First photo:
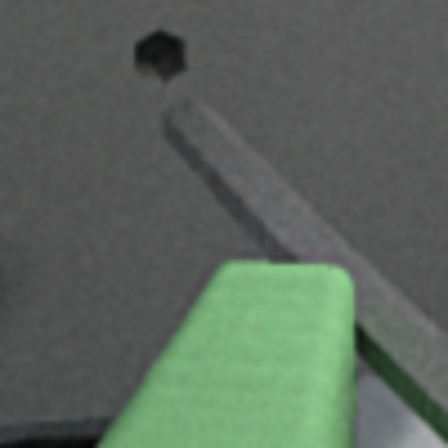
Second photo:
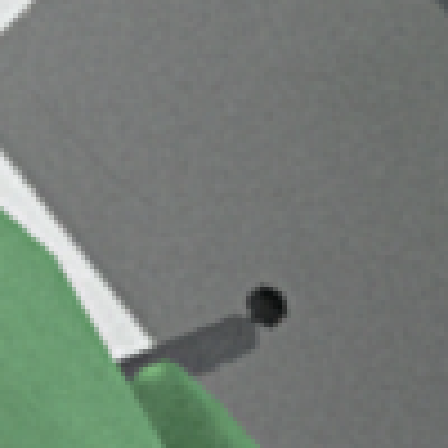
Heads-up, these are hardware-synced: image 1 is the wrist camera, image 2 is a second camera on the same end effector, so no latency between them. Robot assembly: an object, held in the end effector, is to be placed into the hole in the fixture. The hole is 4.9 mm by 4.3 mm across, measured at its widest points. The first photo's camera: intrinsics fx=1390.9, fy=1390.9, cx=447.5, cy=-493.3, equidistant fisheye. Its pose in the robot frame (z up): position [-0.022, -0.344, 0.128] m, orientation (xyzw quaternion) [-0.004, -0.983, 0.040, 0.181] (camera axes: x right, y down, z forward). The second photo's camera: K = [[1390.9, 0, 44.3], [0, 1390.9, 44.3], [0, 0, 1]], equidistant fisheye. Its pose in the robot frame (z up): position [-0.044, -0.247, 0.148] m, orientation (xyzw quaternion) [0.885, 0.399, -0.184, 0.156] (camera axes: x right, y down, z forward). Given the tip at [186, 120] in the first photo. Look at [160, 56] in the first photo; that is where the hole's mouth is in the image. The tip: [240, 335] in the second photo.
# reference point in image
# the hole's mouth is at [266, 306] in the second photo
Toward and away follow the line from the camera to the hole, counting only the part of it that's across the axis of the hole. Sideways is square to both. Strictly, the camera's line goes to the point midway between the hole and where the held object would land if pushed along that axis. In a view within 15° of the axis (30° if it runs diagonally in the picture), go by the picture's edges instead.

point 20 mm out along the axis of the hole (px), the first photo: [209, 142]
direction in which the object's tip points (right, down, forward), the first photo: [-0.49, 0.01, 0.87]
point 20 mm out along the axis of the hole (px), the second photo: [197, 372]
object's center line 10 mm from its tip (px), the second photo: [198, 353]
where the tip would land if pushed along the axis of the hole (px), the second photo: [277, 299]
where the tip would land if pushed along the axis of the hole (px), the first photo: [160, 73]
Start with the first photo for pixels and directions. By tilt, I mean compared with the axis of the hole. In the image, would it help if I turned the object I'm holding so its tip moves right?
Yes
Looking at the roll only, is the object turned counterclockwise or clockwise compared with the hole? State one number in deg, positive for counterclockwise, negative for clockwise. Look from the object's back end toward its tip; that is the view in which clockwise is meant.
-2.7
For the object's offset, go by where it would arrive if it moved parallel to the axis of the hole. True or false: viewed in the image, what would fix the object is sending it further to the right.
True
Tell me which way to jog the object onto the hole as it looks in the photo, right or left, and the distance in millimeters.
Right, 0.7 millimeters
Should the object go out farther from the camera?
No
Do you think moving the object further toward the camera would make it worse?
No
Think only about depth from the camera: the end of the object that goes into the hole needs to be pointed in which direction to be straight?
Away from the camera
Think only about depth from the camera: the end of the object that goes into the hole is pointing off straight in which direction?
Toward the camera
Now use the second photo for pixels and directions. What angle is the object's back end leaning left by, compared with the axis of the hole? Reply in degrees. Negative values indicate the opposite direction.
+3.3
